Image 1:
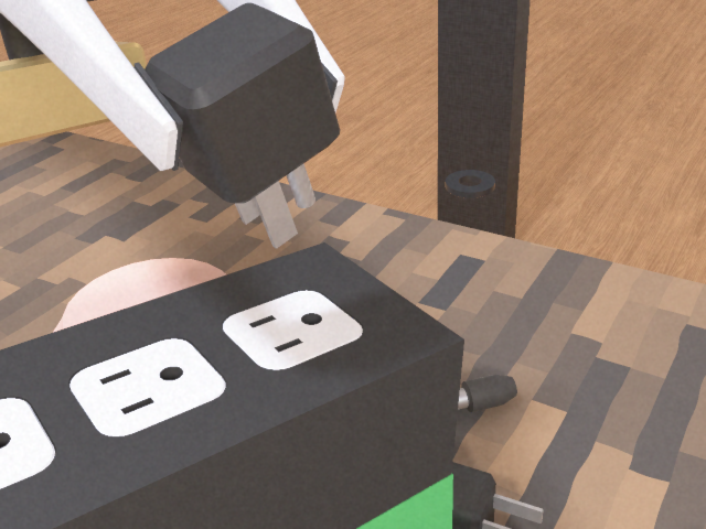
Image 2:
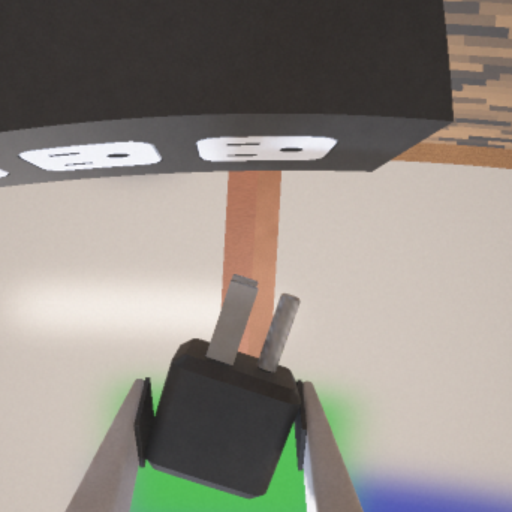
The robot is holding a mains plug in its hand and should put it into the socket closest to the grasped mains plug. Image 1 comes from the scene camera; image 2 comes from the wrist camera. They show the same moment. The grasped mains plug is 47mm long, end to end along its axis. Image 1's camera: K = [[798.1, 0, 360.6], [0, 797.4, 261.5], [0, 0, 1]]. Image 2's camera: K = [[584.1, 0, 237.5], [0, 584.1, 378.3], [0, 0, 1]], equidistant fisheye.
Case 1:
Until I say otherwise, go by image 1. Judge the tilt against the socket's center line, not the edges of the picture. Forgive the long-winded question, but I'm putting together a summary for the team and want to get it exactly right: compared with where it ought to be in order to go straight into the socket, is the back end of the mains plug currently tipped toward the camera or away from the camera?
Toward
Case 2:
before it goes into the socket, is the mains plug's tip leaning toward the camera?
no
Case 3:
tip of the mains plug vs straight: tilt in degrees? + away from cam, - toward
+15°
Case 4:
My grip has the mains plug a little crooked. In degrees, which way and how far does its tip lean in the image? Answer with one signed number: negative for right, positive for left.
-14°
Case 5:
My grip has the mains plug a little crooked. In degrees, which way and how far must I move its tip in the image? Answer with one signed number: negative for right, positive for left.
14°
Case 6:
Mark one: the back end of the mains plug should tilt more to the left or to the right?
right
